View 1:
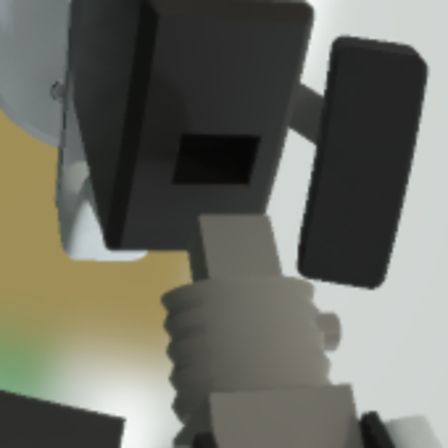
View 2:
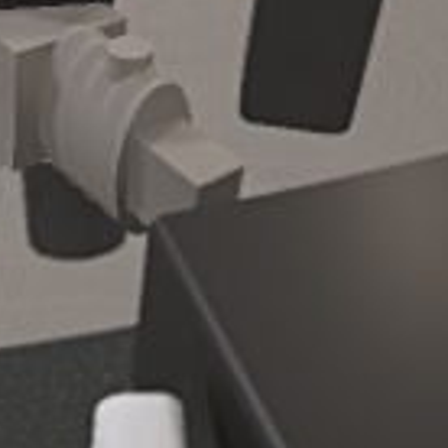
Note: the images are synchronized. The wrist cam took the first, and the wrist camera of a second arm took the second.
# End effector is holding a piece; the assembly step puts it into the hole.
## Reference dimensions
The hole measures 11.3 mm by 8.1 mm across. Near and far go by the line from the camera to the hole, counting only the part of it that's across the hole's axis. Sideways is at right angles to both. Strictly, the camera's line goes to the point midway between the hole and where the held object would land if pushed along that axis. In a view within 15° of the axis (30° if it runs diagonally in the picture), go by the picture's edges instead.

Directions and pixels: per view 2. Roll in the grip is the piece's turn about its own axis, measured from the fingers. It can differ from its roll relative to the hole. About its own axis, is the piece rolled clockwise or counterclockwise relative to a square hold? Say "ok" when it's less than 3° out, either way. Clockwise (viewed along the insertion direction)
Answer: ok

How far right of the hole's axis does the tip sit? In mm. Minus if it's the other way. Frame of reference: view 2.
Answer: -4.7

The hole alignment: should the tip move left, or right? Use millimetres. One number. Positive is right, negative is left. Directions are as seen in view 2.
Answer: 4.7

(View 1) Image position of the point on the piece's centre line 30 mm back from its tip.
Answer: (261, 440)

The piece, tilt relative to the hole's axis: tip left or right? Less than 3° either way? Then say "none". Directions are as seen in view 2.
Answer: right

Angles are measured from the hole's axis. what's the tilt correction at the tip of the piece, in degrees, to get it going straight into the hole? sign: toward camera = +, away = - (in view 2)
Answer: +10°

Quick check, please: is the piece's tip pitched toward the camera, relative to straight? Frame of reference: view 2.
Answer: No

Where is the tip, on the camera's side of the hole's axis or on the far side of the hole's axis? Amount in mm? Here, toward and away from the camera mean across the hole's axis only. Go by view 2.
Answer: camera's side, 4.1 mm

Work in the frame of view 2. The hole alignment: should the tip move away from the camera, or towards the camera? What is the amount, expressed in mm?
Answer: away, 4.1 mm

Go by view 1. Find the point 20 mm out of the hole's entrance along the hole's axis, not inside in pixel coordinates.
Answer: (257, 252)

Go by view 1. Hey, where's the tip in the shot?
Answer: (227, 228)

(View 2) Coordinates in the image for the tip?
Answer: (215, 211)

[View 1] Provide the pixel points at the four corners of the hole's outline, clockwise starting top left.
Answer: (182, 135), (259, 137), (246, 186), (172, 185)

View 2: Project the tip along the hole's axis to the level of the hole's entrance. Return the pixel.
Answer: (242, 255)

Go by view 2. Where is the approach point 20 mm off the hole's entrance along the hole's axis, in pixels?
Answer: (220, 142)

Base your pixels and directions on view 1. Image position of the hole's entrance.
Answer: (215, 161)

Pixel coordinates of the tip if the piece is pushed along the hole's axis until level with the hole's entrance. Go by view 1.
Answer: (214, 197)

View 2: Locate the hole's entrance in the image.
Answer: (294, 251)

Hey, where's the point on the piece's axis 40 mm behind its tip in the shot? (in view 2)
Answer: (12, 49)

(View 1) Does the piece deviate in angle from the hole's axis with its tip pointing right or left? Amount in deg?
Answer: right, 10°

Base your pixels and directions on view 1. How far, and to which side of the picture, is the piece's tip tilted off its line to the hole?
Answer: 10° to the right

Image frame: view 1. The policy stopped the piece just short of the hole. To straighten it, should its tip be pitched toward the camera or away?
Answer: Its tip should be pitched away from the camera.

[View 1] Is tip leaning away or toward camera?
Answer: toward
